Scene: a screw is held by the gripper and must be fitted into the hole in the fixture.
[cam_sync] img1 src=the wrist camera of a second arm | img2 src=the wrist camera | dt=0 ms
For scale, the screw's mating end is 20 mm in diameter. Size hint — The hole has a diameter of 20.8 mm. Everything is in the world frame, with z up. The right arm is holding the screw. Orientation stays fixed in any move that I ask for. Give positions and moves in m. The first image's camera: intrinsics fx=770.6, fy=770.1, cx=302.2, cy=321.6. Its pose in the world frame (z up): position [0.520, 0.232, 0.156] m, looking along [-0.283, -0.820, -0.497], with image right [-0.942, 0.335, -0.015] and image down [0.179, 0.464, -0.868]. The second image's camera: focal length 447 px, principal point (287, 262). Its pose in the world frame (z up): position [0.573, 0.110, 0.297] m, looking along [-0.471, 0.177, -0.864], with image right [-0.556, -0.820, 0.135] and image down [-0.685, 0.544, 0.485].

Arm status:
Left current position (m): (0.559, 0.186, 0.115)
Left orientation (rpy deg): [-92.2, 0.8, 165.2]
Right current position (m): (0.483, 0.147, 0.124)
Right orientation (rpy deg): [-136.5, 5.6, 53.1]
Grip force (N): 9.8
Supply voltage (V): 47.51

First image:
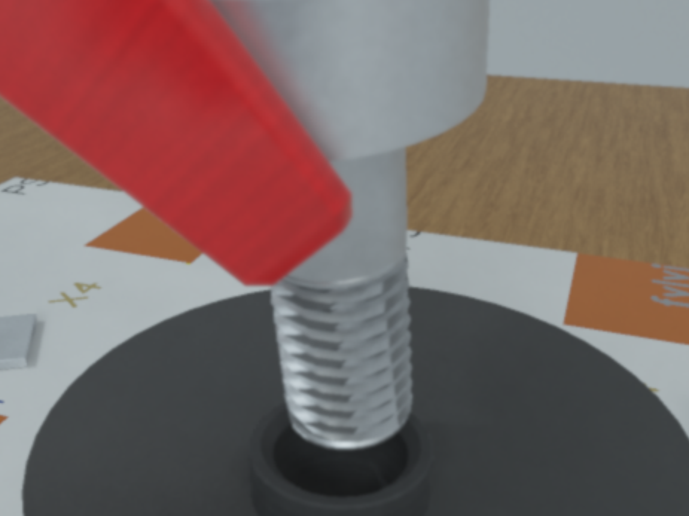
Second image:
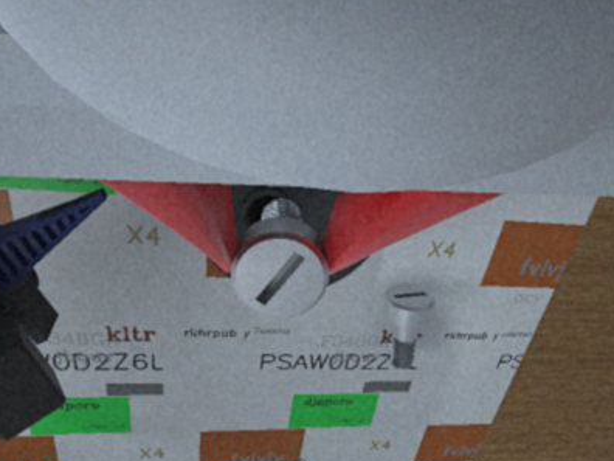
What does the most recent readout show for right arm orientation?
[-136.5, 5.6, 53.1]

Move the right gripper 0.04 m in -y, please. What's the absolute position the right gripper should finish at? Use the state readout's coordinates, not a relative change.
(0.483, 0.107, 0.124)

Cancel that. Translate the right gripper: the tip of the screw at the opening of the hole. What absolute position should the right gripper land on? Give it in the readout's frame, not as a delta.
(0.487, 0.153, 0.123)
